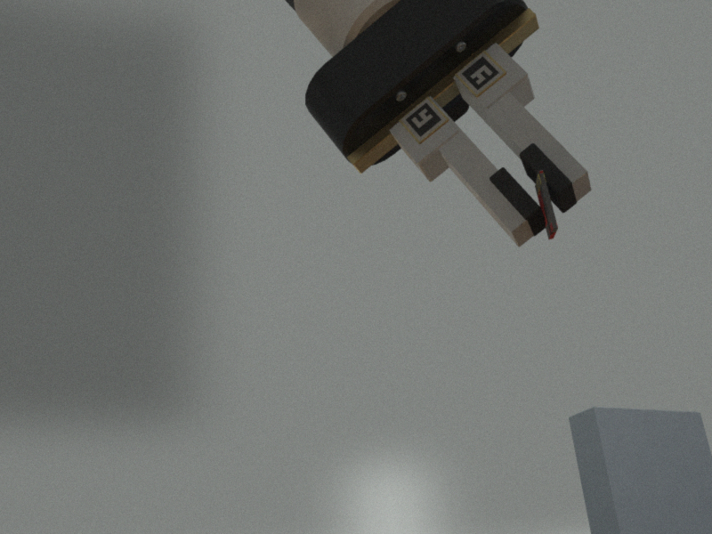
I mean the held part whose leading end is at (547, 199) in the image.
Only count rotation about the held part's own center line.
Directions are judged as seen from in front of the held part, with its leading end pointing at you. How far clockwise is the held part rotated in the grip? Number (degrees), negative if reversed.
25.1
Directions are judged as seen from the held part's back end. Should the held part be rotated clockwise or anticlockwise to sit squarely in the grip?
Clockwise
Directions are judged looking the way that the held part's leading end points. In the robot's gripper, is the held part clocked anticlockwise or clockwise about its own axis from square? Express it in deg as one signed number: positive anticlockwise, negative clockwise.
25.1
